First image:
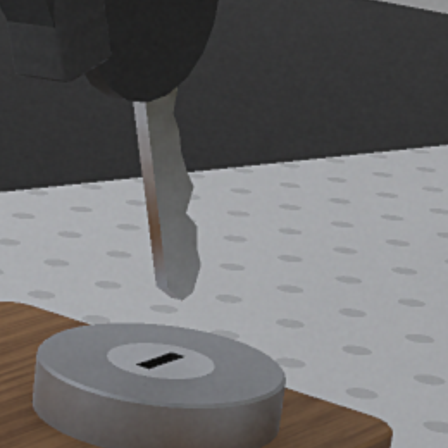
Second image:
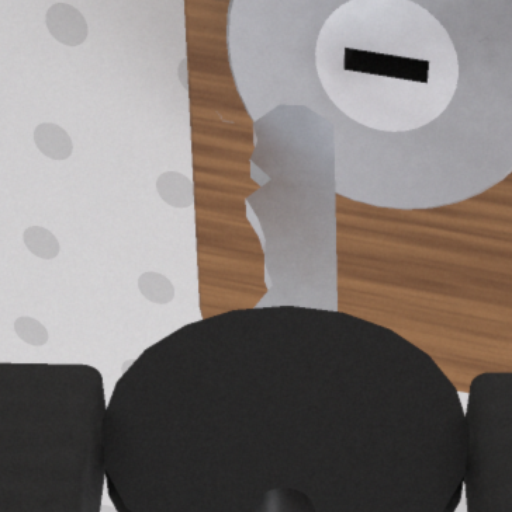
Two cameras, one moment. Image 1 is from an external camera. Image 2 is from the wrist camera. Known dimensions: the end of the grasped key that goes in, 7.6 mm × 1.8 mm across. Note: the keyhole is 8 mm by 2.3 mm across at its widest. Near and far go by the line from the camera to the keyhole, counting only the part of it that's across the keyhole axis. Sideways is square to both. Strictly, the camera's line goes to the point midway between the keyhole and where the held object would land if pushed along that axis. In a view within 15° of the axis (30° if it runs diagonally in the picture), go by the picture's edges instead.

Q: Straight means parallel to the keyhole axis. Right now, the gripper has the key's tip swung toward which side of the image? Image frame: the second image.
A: Left
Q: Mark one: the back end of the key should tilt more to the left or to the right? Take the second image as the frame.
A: left
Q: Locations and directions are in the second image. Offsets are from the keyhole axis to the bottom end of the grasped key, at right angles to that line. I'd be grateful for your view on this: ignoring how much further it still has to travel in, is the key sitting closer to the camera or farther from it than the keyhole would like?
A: farther
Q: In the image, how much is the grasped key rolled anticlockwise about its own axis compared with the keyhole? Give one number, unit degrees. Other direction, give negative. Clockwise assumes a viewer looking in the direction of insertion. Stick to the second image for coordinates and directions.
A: -0.9
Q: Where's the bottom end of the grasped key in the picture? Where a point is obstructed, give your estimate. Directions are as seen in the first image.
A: (181, 295)
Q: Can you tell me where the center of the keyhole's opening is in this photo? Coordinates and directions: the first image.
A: (160, 360)
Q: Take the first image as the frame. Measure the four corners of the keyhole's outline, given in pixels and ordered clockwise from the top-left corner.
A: (134, 364), (171, 352), (186, 356), (149, 369)
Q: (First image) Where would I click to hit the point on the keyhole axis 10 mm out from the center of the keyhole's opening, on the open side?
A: (169, 285)
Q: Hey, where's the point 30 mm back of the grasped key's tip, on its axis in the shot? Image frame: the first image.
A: (156, 78)
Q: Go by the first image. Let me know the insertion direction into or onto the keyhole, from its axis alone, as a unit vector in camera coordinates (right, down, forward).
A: [-0.05, 0.94, 0.33]
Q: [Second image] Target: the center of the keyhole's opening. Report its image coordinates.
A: (386, 65)
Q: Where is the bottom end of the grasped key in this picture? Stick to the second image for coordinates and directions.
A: (291, 113)
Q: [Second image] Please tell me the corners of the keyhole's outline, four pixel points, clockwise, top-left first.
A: (344, 47), (429, 60), (427, 83), (343, 69)
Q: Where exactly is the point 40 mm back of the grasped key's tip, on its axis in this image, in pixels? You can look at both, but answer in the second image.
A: (286, 430)
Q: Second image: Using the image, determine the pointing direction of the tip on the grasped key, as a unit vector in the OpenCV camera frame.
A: [0.00, -0.74, 0.67]
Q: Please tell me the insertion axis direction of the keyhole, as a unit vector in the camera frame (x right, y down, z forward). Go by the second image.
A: [0.29, -0.68, 0.68]
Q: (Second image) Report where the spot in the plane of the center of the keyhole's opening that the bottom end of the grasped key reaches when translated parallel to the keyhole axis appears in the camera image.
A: (313, 78)
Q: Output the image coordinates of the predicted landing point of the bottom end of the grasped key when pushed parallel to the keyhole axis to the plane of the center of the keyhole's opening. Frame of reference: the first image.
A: (176, 344)
